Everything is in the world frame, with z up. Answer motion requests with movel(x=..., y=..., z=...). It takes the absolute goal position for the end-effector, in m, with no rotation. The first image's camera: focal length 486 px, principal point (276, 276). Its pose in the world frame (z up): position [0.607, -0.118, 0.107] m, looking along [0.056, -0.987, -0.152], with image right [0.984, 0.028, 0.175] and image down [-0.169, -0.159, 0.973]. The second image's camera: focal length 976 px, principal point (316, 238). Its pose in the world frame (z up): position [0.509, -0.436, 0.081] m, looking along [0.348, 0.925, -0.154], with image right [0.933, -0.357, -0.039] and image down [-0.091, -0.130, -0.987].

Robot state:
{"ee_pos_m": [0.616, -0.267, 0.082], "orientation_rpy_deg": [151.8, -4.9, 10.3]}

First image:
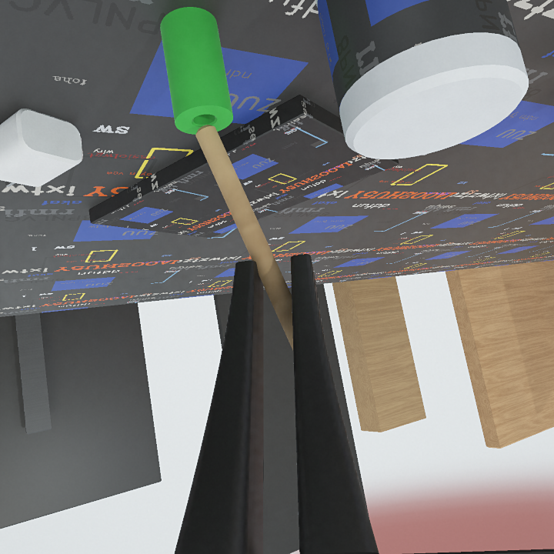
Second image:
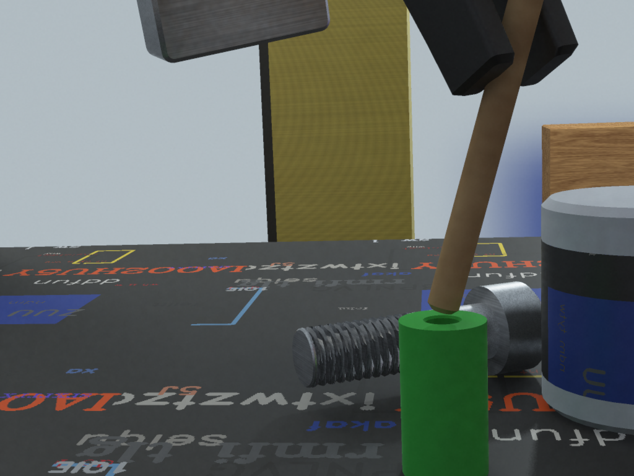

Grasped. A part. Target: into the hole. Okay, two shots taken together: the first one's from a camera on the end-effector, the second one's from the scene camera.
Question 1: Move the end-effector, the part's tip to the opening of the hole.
movel(x=0.617, y=-0.266, z=0.080)
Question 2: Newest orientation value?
[151.8, -4.9, 10.3]
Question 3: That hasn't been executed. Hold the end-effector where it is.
movel(x=0.616, y=-0.267, z=0.082)
